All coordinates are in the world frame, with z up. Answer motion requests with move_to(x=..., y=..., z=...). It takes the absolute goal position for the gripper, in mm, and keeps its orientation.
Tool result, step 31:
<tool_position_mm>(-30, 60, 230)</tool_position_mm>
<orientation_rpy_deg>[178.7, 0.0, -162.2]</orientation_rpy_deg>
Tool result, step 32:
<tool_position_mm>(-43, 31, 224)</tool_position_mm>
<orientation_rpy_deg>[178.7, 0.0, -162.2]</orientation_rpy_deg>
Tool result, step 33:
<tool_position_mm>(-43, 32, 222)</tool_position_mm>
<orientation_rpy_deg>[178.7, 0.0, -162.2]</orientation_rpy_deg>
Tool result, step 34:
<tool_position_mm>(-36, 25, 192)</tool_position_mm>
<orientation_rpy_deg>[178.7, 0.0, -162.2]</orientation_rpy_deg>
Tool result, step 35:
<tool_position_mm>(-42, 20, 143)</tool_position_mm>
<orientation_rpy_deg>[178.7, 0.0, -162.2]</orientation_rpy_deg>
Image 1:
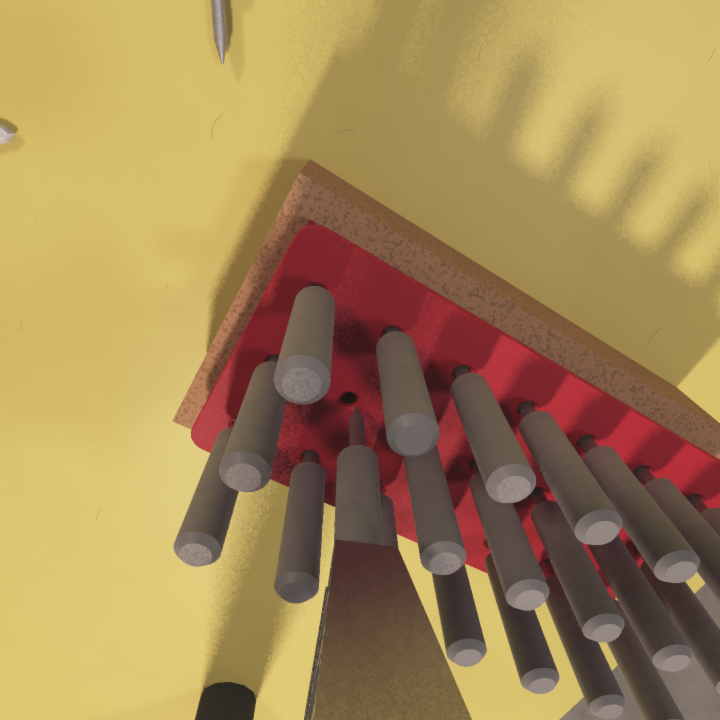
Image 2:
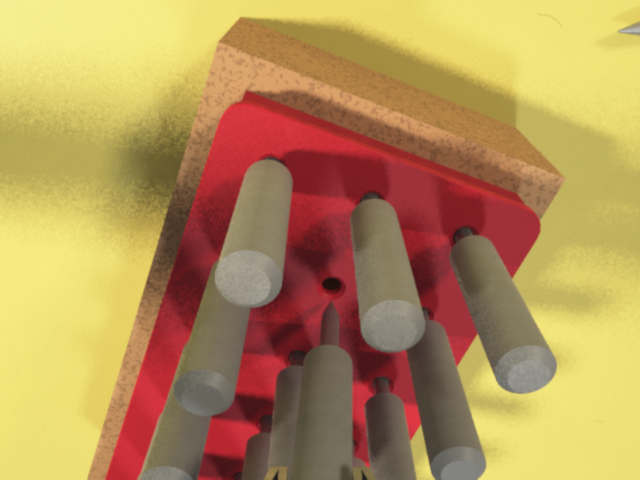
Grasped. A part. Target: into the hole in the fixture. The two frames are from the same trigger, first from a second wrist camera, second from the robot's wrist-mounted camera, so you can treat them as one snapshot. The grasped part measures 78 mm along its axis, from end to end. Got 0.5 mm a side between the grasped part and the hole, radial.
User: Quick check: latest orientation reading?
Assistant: [178.7, 0.0, -162.2]

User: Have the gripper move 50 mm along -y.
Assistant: move_to(x=-42, y=-30, z=143)

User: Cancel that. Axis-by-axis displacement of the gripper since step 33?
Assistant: (1, -12, -79)
